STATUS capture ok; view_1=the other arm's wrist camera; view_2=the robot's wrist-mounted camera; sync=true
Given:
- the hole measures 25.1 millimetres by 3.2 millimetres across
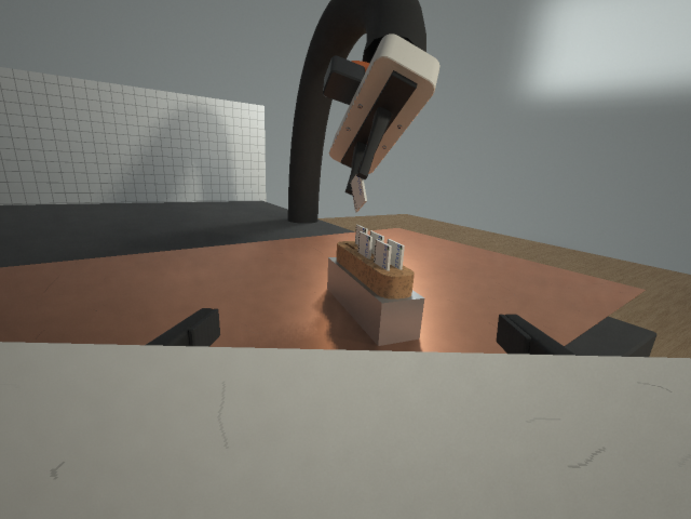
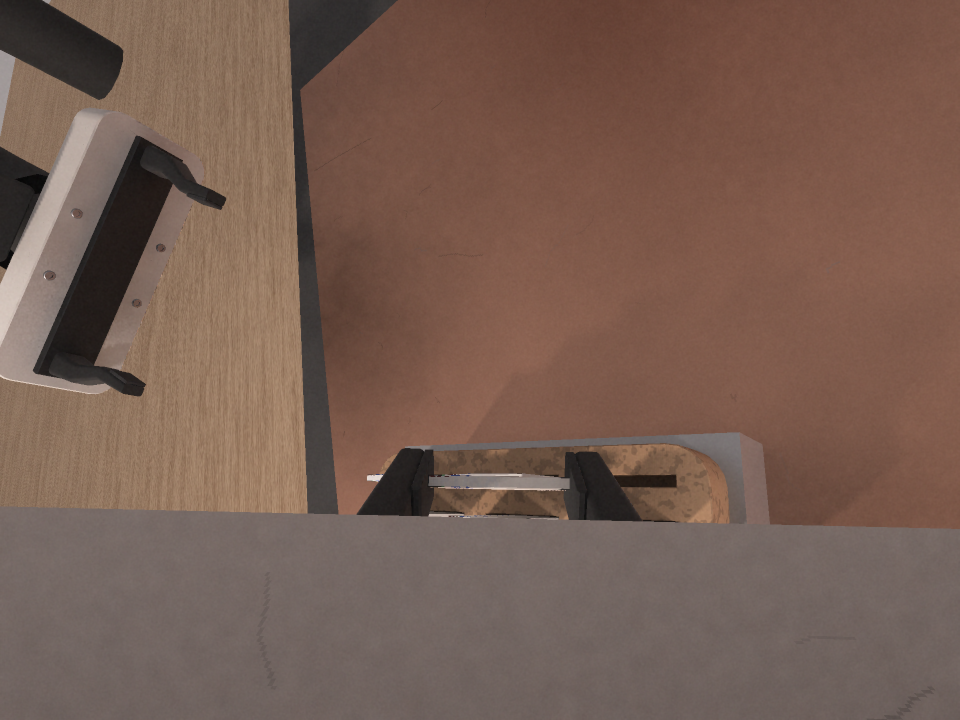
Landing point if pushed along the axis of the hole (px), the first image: (358, 249)
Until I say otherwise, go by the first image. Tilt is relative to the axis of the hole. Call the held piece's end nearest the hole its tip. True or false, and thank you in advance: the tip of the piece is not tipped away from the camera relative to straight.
True
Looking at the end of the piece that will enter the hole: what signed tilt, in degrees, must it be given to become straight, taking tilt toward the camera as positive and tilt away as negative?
-31.2°
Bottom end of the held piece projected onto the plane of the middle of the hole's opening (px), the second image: (578, 490)
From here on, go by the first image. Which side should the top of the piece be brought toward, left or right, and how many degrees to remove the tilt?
Right, 12.0°
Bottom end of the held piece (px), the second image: (498, 484)
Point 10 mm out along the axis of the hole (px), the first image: (350, 236)
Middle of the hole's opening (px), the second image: (628, 480)
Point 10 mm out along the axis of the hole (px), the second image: (613, 479)
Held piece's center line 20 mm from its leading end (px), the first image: (357, 187)
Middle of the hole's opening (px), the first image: (350, 246)
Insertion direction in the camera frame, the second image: [0.57, 0.21, 0.79]
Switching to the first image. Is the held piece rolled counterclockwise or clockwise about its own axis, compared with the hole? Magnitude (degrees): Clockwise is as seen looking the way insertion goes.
0.0 degrees
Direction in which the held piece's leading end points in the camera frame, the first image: [0.14, 0.96, -0.26]
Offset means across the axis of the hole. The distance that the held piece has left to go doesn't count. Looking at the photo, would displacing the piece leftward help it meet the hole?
Yes
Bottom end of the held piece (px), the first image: (361, 206)
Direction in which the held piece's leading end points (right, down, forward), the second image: [0.03, 0.23, 0.97]
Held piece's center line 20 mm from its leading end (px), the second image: (498, 483)
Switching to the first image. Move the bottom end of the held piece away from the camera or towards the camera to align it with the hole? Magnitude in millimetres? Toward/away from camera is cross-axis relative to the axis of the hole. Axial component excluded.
12.3 mm away
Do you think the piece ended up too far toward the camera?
Yes
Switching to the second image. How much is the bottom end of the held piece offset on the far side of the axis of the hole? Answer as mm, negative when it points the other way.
+14.3
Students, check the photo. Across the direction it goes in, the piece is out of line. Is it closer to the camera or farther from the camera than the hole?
Farther
